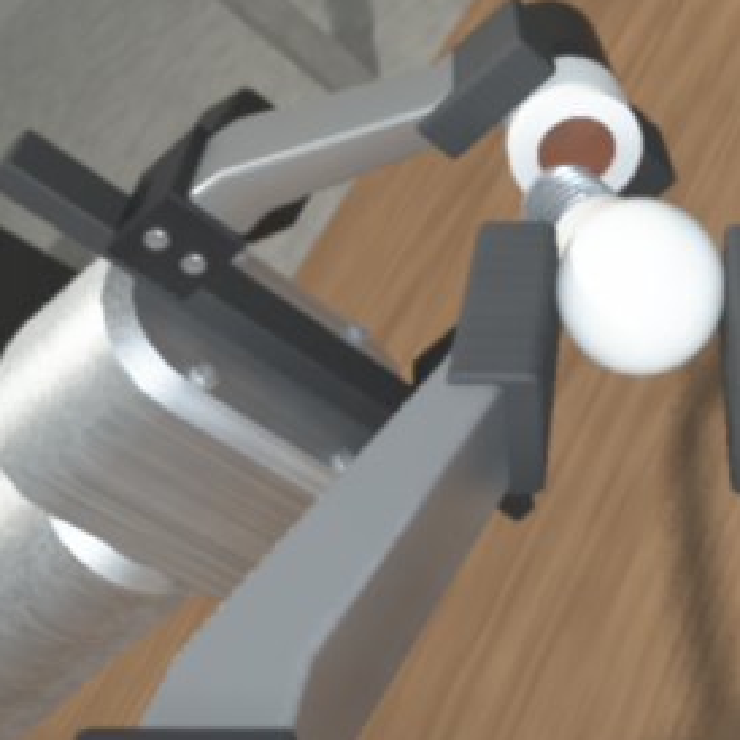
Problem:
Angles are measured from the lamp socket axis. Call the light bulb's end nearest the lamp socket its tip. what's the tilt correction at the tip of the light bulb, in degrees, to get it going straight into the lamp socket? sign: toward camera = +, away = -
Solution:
+5°

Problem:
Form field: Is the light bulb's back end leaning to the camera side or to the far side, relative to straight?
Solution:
The back end leans 5° to the camera side.

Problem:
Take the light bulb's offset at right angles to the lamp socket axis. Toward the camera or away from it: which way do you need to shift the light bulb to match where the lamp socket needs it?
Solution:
Away

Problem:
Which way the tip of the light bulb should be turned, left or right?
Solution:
It should be turned to the right.

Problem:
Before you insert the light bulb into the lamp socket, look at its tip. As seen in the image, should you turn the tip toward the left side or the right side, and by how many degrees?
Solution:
The right side, 15 degrees

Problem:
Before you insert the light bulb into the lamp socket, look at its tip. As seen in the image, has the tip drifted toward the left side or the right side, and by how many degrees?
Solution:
The left side, 15 degrees

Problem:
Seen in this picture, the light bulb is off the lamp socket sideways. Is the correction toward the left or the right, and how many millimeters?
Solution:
Toward the right, 5.1 mm

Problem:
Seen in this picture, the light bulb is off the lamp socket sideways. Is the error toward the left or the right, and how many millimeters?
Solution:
Toward the left, 5.1 mm

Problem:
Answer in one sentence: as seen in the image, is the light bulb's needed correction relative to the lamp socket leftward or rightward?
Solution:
Its needed correction is rightward.
